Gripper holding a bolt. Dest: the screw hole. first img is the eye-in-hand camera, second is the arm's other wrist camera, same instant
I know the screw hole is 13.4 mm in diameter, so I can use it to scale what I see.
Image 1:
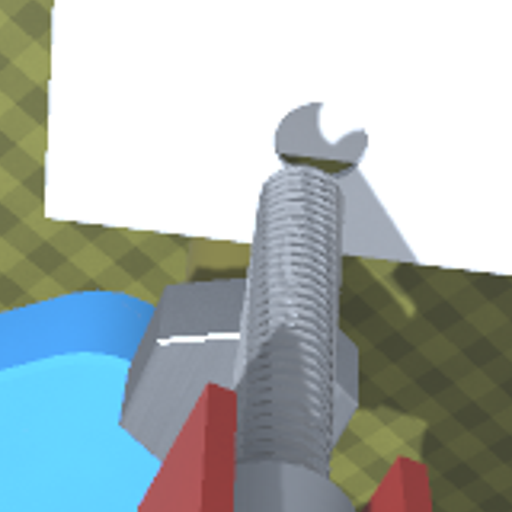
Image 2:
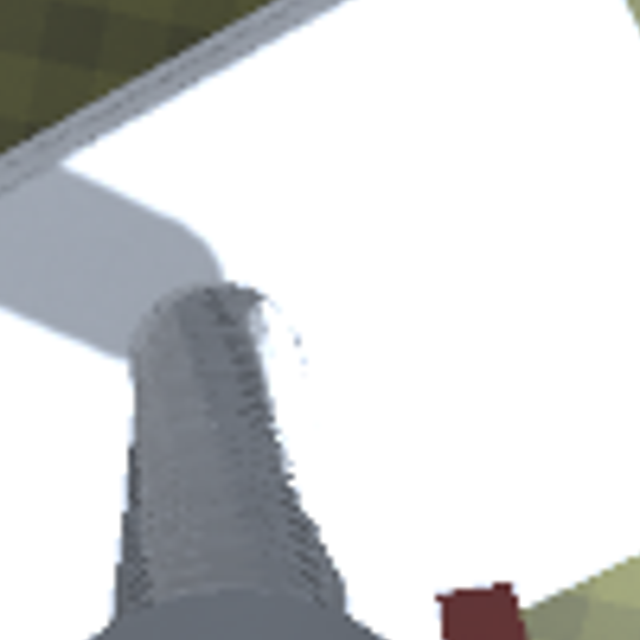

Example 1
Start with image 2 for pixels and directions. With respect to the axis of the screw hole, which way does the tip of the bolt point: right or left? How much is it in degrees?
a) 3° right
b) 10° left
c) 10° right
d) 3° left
d
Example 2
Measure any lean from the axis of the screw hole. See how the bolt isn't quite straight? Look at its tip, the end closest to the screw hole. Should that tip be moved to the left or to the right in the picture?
Right
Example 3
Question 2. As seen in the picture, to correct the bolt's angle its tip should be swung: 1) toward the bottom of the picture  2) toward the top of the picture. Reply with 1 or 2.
1
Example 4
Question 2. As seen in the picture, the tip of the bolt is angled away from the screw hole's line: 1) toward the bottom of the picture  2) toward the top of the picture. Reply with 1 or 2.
2
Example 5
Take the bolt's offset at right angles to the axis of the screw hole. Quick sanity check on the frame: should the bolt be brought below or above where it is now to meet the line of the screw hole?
Below
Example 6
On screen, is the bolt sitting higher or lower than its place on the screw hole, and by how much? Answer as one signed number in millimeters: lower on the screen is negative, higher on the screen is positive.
+2.9 mm
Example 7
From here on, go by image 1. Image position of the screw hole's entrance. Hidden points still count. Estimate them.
[320, 142]
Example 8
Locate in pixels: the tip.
[301, 199]
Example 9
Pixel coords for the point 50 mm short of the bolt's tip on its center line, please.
[279, 433]
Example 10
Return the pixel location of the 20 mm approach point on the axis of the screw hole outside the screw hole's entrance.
[318, 224]
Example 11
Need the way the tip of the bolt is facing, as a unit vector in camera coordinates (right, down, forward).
[0.07, -0.57, 0.82]
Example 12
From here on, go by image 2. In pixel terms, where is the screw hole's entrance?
[214, 366]
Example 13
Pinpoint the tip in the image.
[220, 365]
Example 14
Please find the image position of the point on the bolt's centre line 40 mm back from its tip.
[227, 571]
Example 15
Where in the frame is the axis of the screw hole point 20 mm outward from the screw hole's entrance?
[200, 436]
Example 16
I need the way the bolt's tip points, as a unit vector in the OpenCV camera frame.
[0.03, -0.34, 0.94]
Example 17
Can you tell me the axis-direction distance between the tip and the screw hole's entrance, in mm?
11.8 mm
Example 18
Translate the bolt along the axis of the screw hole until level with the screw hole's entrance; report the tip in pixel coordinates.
[227, 328]
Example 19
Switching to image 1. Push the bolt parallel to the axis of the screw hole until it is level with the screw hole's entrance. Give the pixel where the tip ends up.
[303, 152]
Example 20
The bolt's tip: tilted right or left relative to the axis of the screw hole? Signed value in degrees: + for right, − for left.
+1
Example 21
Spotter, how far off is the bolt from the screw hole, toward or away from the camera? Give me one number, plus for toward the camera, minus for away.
-1.8 mm
